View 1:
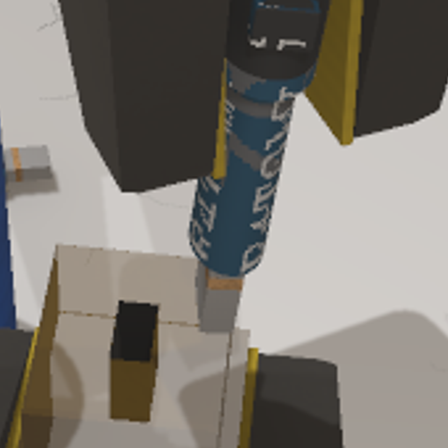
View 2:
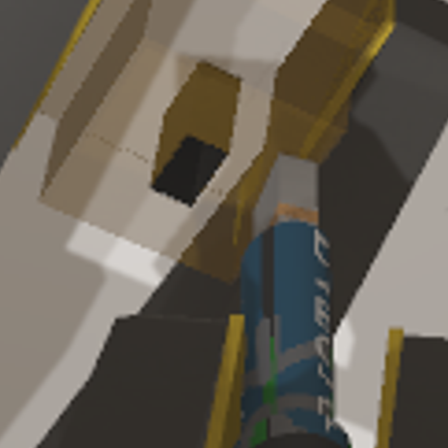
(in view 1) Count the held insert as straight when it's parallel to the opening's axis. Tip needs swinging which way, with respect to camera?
Away from the camera.
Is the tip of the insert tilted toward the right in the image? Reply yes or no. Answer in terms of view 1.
no
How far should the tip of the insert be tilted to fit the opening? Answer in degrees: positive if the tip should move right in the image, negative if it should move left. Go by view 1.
+6°
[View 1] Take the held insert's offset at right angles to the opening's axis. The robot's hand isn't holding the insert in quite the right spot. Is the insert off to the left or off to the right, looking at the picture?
It's off to the right.
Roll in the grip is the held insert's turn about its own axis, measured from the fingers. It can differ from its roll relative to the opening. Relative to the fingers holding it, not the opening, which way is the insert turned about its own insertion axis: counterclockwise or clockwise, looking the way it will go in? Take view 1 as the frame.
Clockwise
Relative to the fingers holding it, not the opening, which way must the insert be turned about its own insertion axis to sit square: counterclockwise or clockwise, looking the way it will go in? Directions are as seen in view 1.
Counterclockwise
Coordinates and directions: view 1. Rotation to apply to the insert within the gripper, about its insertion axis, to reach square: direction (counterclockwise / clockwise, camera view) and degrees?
counterclockwise, 18°
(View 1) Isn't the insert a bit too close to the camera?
No
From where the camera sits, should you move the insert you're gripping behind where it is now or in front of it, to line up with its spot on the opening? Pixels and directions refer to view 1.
In front
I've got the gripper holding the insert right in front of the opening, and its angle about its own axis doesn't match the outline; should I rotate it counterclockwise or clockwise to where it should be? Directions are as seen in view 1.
Rotate it 9° clockwise.
